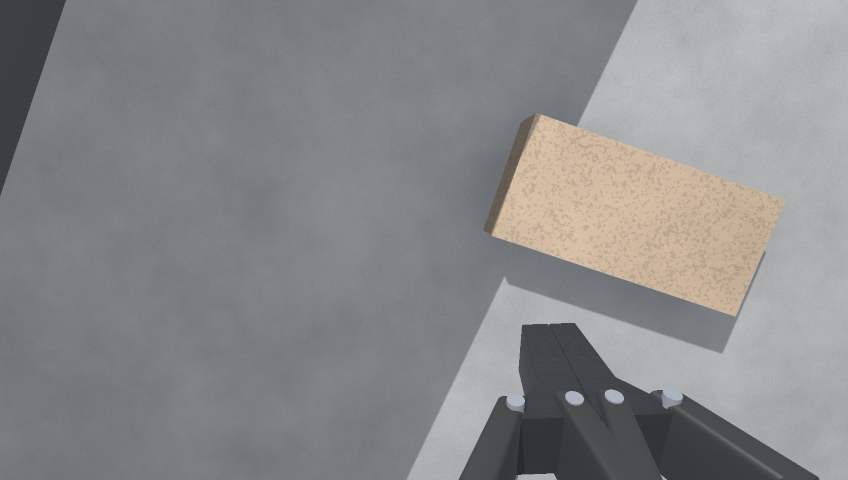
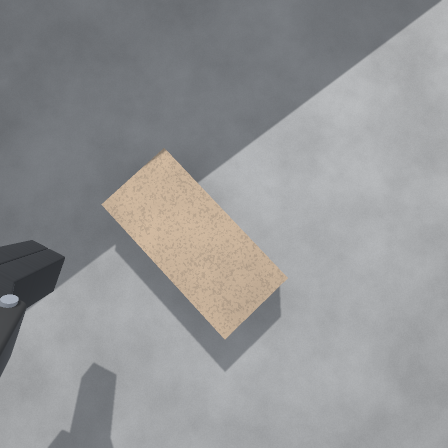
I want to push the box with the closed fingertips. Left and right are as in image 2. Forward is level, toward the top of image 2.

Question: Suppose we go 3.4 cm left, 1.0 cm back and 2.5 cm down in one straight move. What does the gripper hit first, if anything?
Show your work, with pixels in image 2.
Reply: Path of the gripper's tip: [42, 266] to [13, 280]
Height above the table: 6.8 cm to 4.4 cm
Nothing is in the way.
Answer: Nothing
